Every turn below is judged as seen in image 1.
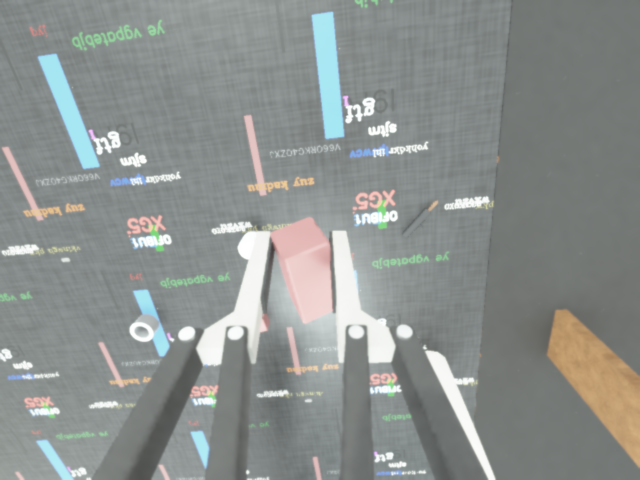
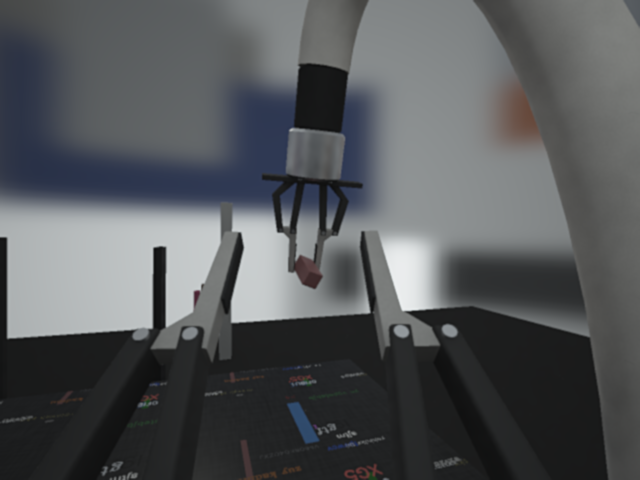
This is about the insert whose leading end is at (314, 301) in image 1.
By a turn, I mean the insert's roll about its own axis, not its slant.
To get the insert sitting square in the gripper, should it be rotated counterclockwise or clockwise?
clockwise

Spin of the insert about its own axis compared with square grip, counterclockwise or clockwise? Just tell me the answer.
counterclockwise

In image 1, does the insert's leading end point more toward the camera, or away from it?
away
